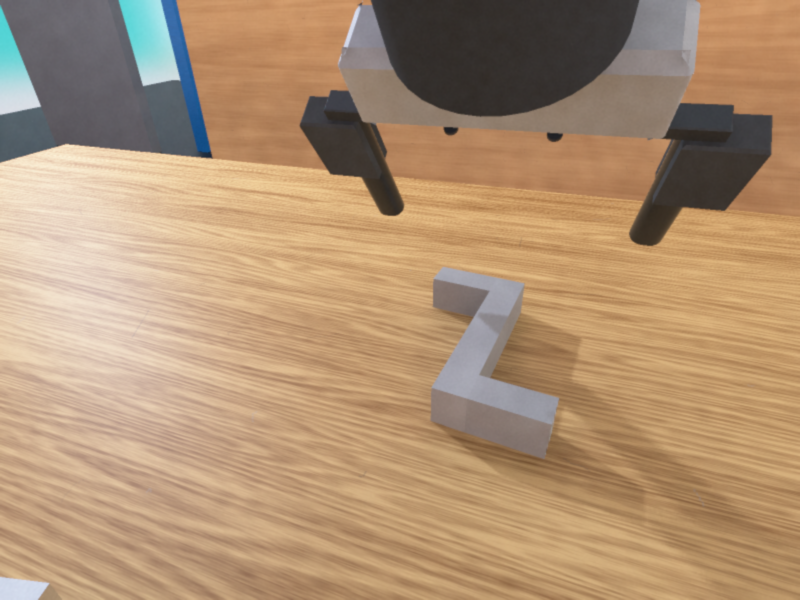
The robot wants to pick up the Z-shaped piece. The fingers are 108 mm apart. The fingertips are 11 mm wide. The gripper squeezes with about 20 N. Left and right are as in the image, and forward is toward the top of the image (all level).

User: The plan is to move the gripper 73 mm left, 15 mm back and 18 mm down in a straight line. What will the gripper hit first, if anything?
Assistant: Nothing
